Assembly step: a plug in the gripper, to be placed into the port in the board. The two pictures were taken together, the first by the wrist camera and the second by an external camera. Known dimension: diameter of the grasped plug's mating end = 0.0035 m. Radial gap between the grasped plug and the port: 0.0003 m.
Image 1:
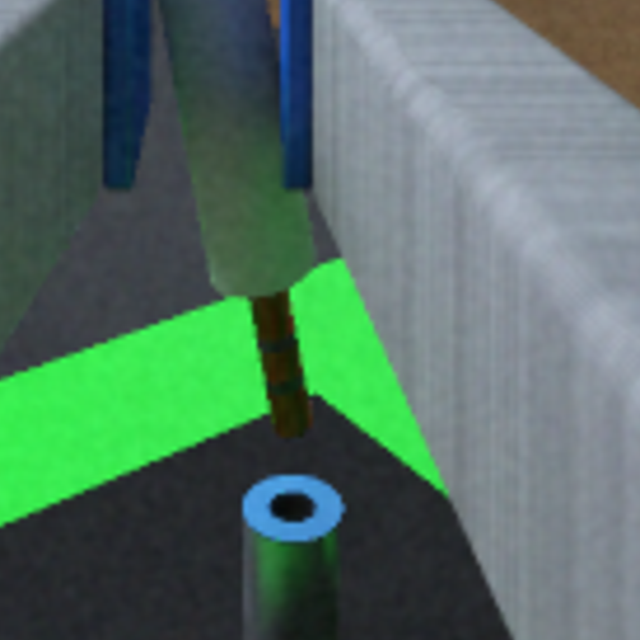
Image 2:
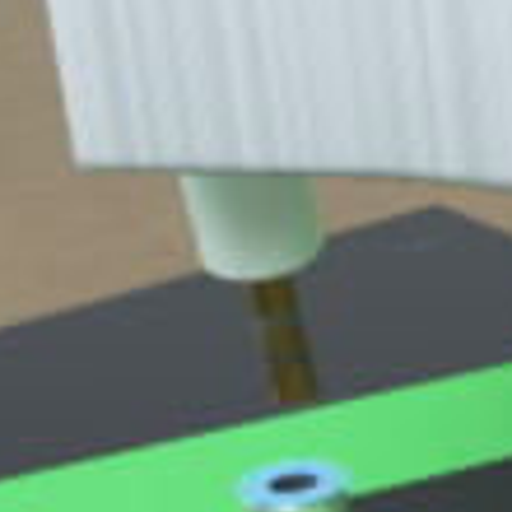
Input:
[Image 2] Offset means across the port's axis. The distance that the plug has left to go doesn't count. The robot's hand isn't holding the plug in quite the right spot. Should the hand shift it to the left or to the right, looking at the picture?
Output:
It should shift it to the left.

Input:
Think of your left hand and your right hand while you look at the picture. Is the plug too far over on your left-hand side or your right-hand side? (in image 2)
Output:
It's too far over on the right-hand side.

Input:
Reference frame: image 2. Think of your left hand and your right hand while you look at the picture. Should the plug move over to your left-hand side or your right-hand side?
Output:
It should move over to the left-hand side.

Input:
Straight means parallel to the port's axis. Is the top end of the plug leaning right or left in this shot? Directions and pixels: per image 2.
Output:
Left.

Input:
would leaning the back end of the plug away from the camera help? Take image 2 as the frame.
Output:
yes
